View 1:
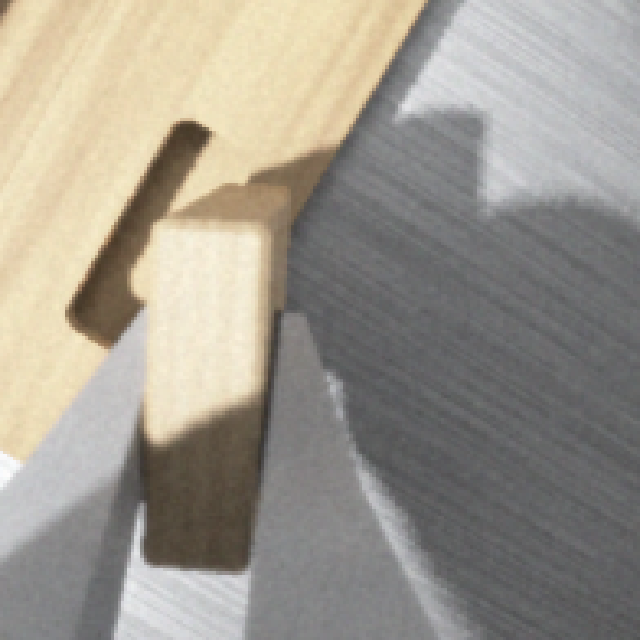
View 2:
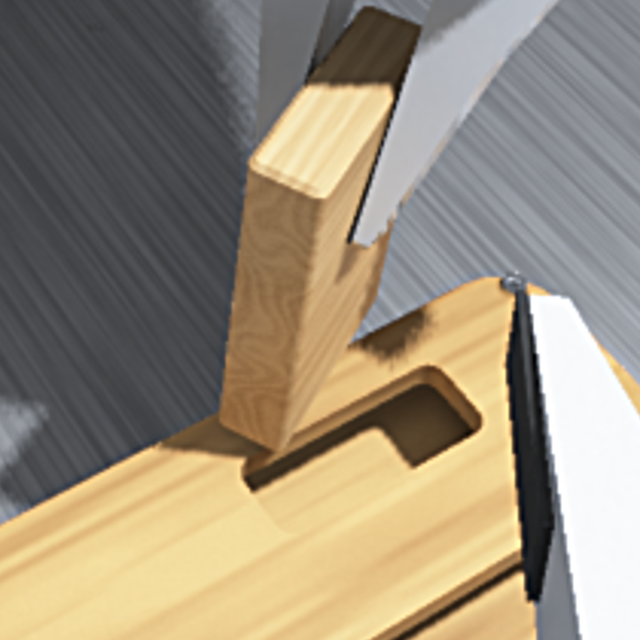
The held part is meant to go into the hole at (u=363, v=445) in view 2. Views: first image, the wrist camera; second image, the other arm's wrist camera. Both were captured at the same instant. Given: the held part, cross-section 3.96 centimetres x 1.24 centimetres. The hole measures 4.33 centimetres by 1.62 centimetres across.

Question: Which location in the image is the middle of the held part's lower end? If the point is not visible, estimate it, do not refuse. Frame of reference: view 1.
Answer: (248, 299)

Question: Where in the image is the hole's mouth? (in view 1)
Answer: (156, 241)

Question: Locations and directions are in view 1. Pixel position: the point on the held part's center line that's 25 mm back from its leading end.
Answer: (236, 328)

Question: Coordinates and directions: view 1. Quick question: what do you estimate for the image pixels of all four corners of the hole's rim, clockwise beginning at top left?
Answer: (179, 111), (259, 159), (134, 367), (58, 320)

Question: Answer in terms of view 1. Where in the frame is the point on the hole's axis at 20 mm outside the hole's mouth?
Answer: (135, 256)

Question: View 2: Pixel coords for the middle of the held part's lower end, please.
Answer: (299, 358)

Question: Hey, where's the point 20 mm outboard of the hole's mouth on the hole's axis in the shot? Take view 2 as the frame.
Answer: (379, 379)

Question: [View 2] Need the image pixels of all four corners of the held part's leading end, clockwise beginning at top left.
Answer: (320, 273), (371, 297), (277, 450), (222, 423)

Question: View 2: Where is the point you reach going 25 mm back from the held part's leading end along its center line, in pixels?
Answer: (315, 271)

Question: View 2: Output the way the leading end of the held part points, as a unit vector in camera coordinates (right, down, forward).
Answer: [-0.03, 0.67, 0.74]

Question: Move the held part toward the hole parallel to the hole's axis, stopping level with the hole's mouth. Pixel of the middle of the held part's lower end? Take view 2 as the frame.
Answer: (298, 367)

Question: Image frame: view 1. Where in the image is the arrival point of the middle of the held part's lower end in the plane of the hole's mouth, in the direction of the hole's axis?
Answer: (250, 296)

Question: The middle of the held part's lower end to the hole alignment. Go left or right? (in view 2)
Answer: right

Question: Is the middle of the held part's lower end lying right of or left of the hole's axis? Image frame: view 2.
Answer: left

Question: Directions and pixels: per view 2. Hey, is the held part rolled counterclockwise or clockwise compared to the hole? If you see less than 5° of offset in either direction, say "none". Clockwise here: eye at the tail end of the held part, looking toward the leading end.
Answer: counterclockwise

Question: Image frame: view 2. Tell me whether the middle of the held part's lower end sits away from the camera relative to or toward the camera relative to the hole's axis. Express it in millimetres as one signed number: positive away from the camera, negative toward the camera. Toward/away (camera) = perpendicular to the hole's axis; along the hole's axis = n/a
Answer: 13

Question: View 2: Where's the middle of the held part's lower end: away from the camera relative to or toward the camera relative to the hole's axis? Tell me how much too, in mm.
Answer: away, 13 mm

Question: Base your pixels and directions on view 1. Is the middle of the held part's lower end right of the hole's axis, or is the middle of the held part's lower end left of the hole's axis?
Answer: right

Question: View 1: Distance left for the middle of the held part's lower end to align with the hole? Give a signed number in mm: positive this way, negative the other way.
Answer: 16
